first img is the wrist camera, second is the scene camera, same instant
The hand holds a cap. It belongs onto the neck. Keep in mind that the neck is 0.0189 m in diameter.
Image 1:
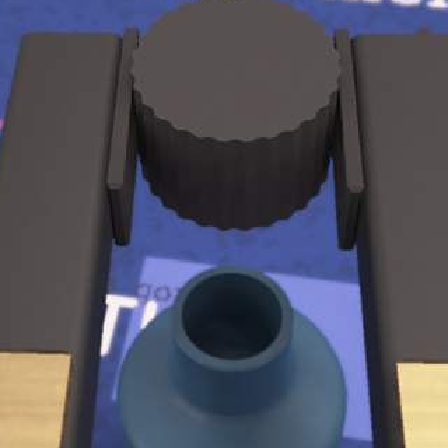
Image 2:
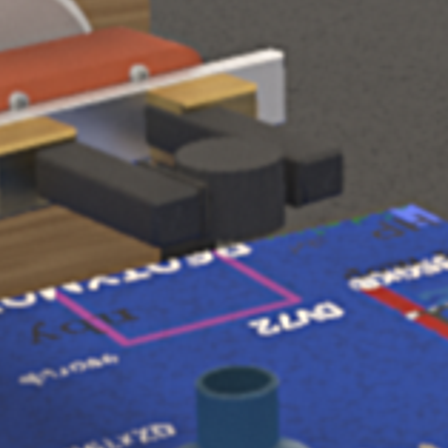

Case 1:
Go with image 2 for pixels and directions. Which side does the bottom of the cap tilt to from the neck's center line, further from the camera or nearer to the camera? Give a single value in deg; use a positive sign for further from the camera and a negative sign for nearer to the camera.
0
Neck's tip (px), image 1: (231, 315)
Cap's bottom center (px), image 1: (234, 153)
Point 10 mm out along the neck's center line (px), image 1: (232, 278)
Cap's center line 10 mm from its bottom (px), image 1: (235, 99)
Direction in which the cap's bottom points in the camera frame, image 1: [0.04, 0.67, 0.75]
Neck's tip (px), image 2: (236, 380)
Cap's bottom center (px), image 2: (231, 223)
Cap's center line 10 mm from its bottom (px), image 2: (230, 180)
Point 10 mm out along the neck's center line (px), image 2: (235, 339)
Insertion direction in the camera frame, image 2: [0.01, 0.96, 0.28]
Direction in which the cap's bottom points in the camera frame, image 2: [0.01, 0.96, 0.28]
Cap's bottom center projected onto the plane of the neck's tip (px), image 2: (236, 381)
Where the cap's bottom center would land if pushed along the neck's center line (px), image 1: (233, 313)
